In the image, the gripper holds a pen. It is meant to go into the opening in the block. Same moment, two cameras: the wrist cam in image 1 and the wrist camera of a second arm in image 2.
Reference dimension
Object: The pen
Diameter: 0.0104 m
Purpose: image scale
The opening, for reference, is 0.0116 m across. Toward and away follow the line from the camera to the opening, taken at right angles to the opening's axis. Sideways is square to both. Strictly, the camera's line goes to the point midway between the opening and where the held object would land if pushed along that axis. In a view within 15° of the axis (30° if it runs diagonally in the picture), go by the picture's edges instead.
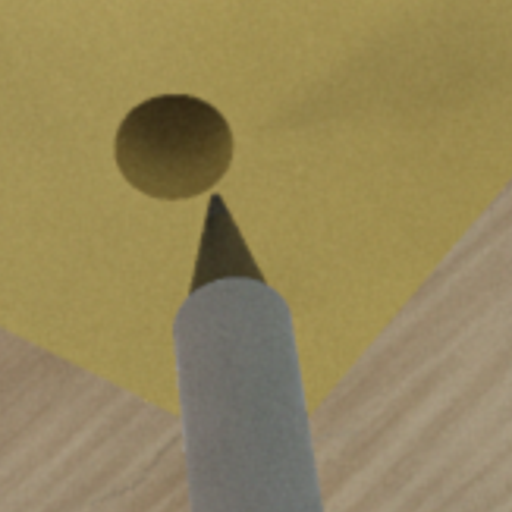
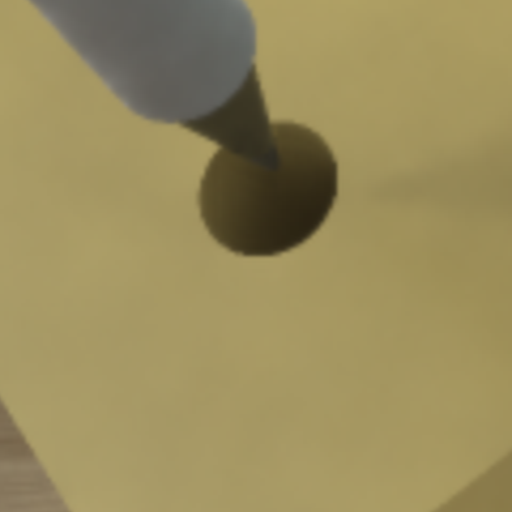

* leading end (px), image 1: (215, 197)
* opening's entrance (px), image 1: (173, 148)
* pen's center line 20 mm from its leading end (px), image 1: (232, 323)
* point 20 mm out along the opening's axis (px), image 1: (174, 263)
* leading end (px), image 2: (273, 165)
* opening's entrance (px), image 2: (267, 187)
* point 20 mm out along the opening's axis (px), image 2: (172, 77)
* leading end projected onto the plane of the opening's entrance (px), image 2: (308, 206)
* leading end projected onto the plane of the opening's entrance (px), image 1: (213, 152)

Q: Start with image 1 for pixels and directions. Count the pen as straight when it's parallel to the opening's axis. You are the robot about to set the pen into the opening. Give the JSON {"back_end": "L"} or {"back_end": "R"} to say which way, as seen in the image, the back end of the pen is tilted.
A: {"back_end": "R"}

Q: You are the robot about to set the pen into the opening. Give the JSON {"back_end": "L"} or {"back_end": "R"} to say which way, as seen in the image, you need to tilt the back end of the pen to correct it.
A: {"back_end": "L"}

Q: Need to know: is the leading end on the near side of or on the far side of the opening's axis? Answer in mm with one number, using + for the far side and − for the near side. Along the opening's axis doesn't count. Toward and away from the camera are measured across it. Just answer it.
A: 0.7

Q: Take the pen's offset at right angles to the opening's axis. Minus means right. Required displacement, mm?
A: 3.9 mm

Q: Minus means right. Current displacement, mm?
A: -3.9 mm

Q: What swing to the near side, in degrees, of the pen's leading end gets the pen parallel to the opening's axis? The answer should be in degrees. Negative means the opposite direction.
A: -1
